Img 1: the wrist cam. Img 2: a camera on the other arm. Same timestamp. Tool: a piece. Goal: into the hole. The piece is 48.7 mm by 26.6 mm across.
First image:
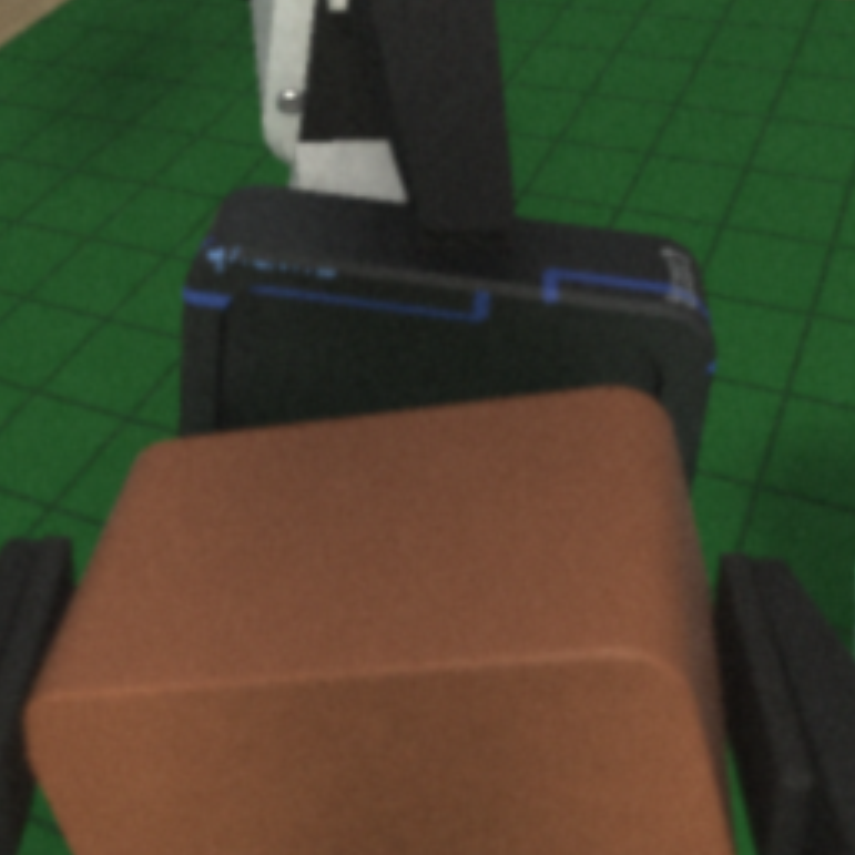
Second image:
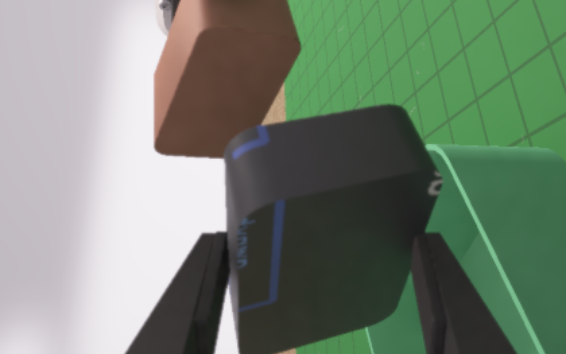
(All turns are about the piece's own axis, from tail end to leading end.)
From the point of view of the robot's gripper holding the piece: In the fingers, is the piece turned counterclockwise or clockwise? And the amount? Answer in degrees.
16° counterclockwise

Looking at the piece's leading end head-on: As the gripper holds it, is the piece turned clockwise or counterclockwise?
clockwise

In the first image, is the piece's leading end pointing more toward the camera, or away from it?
away
